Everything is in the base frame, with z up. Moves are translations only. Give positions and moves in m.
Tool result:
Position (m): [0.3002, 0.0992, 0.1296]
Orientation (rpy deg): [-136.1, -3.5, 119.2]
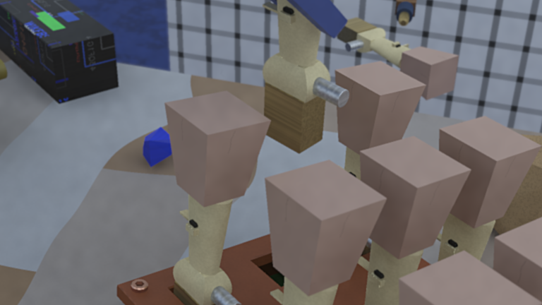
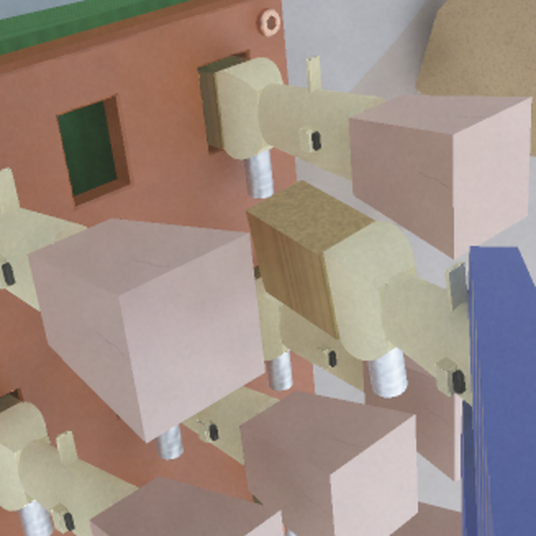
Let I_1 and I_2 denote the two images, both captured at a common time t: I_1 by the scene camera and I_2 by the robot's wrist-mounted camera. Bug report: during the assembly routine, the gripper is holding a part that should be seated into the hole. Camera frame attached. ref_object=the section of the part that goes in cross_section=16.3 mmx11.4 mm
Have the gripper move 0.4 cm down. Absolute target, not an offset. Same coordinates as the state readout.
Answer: [0.3002, 0.0992, 0.1256]
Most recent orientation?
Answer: [-136.1, -3.5, 119.2]
